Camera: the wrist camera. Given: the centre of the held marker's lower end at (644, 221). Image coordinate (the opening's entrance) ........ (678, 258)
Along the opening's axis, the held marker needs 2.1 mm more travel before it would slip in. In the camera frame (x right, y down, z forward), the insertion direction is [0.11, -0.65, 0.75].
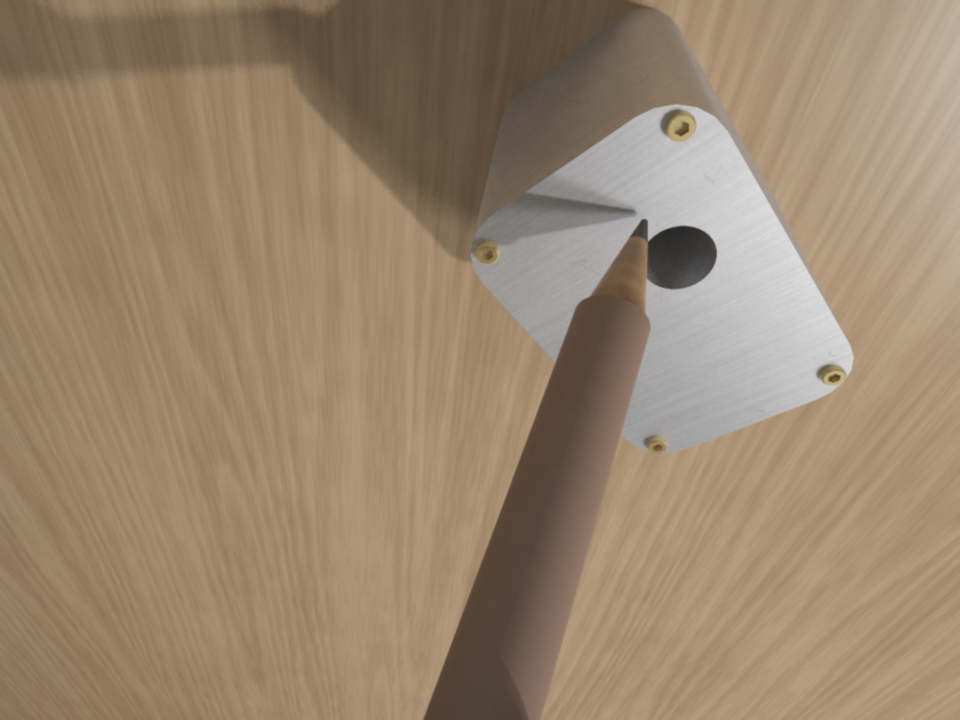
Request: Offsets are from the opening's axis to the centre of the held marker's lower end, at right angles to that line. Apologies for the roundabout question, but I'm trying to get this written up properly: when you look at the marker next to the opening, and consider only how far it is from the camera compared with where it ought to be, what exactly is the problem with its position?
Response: It's too close to the camera
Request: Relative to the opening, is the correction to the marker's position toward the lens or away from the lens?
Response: Away from the lens
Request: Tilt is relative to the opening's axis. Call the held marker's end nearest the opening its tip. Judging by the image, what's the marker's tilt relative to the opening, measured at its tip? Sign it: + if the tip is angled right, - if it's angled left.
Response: 18.7°
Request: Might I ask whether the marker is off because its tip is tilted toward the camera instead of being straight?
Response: Yes
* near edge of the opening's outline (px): (672, 227)
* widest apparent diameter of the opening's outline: 78 px
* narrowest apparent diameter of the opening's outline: 62 px
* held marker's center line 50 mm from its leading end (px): (564, 465)
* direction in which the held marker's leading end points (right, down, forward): [0.35, -0.78, 0.51]
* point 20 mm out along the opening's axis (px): (692, 323)
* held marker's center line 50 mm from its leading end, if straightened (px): (678, 426)
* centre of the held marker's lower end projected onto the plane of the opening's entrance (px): (643, 215)
